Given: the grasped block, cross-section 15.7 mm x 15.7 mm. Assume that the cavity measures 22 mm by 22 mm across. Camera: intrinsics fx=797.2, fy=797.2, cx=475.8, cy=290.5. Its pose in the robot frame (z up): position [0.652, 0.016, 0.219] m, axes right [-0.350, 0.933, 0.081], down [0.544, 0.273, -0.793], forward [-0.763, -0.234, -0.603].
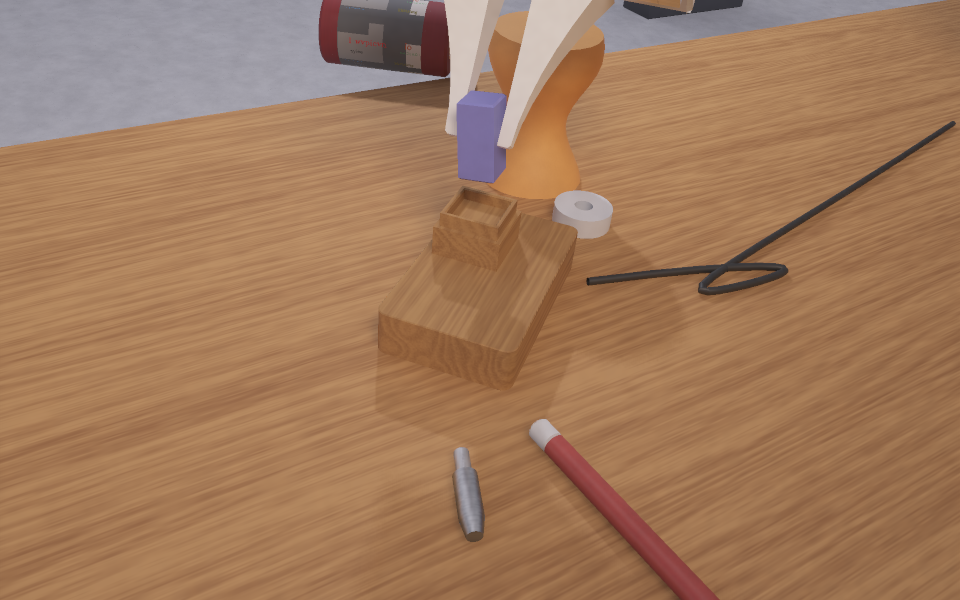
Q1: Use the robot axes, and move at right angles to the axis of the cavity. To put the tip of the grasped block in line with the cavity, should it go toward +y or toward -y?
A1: +y
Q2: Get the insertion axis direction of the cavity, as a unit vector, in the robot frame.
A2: [0.00, 0.00, -1.00]
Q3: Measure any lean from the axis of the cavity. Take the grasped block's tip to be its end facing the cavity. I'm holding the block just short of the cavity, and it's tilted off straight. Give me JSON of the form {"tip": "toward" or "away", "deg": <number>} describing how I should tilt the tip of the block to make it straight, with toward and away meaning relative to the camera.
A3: {"tip": "away", "deg": 4}
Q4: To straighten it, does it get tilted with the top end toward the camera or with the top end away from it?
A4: Top toward
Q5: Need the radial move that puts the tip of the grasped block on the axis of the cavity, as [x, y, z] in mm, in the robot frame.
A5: [2.2, 0.9, 0.0]
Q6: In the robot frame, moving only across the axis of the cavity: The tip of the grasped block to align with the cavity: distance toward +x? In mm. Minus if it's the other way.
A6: 2
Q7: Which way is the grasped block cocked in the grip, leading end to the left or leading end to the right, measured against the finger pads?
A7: right
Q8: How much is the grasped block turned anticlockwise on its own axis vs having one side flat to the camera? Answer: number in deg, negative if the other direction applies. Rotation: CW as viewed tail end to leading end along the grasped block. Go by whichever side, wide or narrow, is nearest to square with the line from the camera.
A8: -20
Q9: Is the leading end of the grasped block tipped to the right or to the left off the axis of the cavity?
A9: right
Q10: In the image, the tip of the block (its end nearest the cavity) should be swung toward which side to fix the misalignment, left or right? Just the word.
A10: left
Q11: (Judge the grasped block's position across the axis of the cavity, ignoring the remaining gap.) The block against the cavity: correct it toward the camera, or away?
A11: toward the camera
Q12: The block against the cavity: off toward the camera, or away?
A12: away
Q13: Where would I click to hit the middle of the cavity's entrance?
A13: (479, 206)
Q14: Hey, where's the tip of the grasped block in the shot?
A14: (482, 174)
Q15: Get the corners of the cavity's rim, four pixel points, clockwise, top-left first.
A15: (465, 188), (511, 200), (495, 225), (446, 211)
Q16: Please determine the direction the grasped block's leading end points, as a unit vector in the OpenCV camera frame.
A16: [0.01, 0.84, 0.54]
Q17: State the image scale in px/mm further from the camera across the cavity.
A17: 1.2
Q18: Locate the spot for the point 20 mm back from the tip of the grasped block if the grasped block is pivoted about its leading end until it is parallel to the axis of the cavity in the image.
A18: (486, 131)
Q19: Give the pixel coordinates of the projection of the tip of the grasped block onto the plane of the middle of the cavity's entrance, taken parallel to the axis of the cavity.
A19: (479, 203)
